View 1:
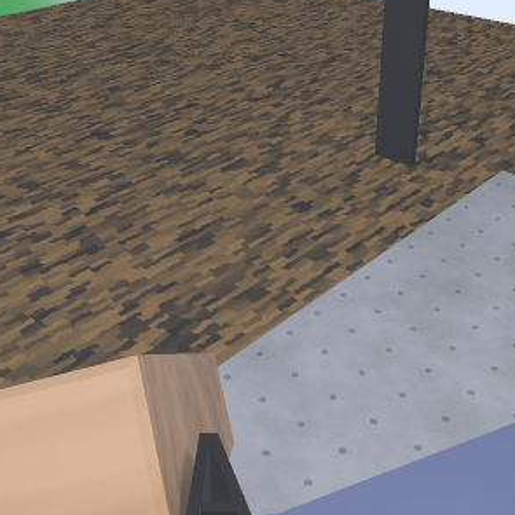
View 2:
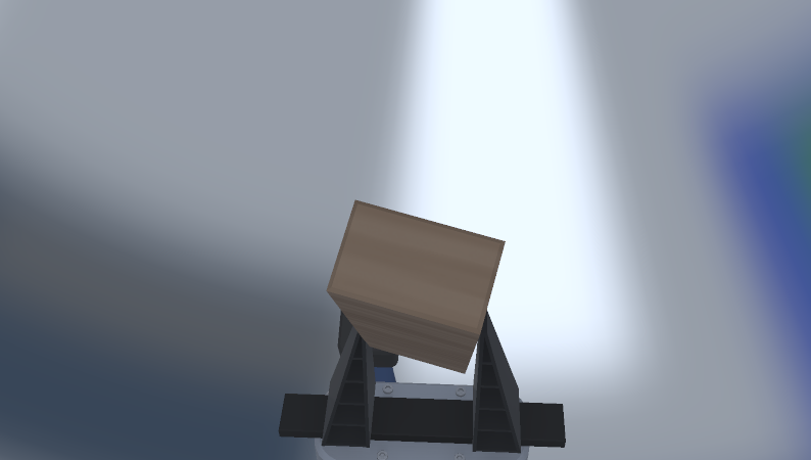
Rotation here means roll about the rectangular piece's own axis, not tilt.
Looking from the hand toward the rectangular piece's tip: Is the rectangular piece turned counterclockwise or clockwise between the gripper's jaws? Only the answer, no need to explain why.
counterclockwise
